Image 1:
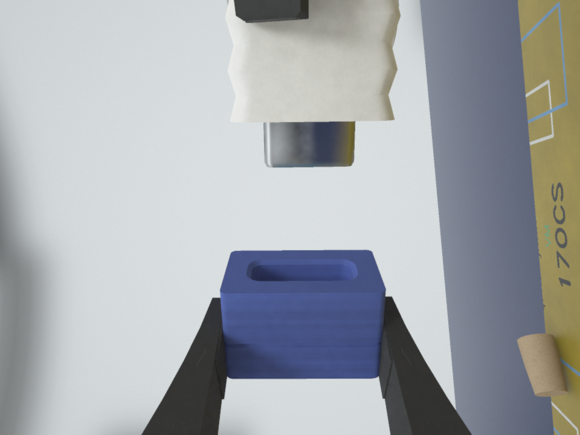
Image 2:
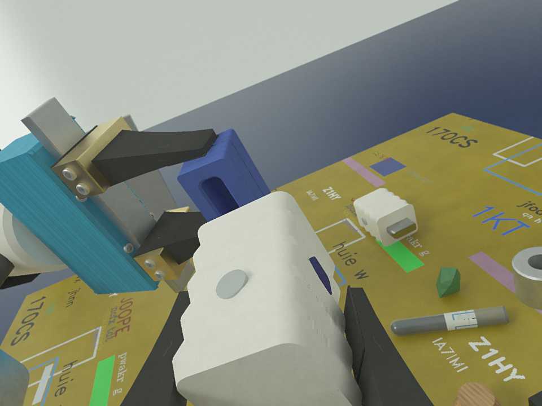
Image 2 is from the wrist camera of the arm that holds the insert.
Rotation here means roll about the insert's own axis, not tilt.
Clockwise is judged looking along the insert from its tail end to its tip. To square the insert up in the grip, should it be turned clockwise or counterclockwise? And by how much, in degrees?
Clockwise, 28 degrees
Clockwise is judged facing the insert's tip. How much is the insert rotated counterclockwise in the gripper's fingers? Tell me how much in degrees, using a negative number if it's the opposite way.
-28
